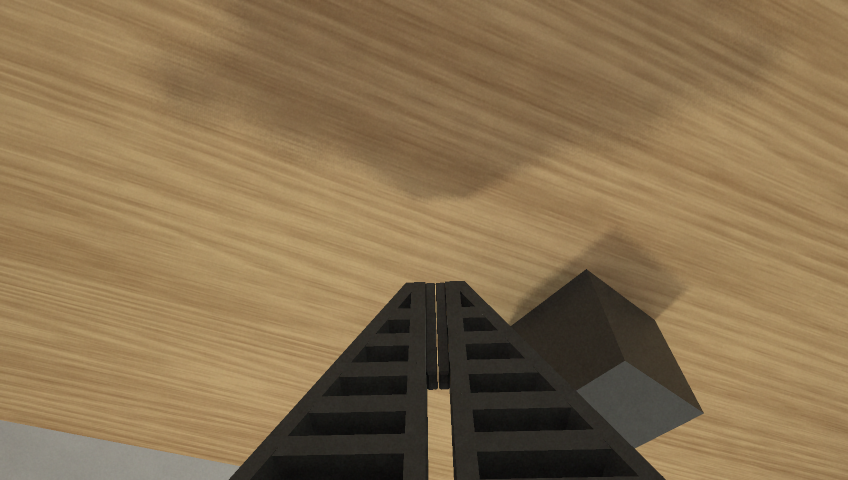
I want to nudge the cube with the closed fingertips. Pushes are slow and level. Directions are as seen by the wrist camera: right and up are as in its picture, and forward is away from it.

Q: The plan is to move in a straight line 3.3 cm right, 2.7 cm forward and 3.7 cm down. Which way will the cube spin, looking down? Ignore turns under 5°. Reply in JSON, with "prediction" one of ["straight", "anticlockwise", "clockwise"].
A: {"prediction": "anticlockwise"}

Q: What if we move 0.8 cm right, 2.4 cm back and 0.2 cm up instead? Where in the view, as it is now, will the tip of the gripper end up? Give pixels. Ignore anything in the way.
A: [476, 294]

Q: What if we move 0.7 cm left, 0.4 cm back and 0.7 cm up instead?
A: [405, 263]

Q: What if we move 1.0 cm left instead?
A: [396, 290]

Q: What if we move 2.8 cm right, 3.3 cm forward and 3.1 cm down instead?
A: [521, 378]

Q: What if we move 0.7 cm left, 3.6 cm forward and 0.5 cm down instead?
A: [412, 294]

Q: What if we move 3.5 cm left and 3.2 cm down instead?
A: [293, 418]
